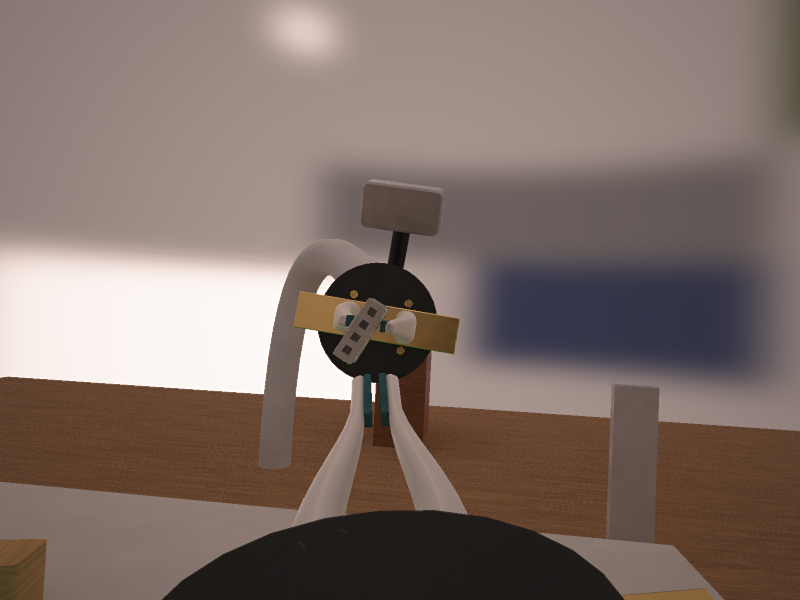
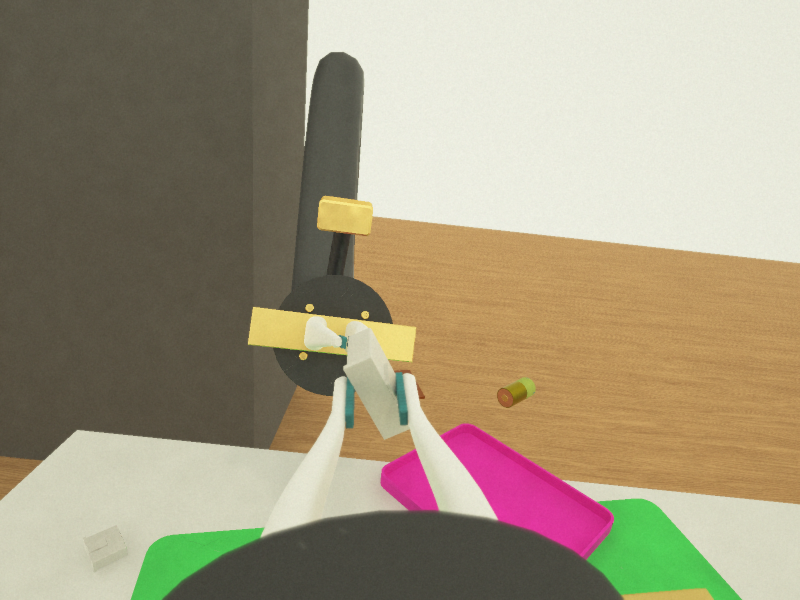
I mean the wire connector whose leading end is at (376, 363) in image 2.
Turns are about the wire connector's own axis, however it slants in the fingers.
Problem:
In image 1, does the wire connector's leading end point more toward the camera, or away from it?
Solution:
toward
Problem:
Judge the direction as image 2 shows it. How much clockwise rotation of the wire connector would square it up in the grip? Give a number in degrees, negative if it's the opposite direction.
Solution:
23.3
